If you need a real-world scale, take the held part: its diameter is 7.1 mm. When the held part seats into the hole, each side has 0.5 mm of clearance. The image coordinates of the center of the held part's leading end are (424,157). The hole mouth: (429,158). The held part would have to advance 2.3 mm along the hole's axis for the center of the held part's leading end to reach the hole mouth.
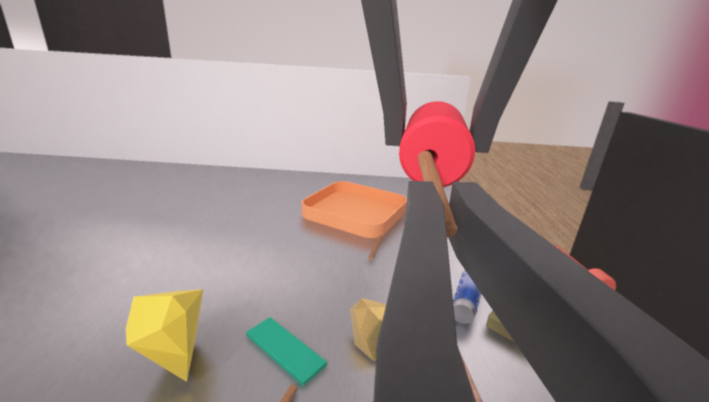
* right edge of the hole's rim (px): (437,158)
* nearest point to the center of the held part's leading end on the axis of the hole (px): (429,159)
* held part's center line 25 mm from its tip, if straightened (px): (423,173)
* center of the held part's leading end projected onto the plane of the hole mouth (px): (424,156)
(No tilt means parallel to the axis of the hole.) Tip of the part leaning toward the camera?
Yes
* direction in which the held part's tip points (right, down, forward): [0.04, -0.53, 0.85]
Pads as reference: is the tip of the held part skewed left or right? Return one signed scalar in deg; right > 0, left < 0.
2
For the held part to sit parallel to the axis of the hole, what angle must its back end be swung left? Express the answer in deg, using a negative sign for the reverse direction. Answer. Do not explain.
9
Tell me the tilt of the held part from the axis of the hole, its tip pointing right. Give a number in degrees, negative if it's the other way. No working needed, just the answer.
-9
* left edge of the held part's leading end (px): (417,157)
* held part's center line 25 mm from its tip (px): (432,181)
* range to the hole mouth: 17.8 cm
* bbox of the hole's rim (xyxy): [421, 150, 437, 165]
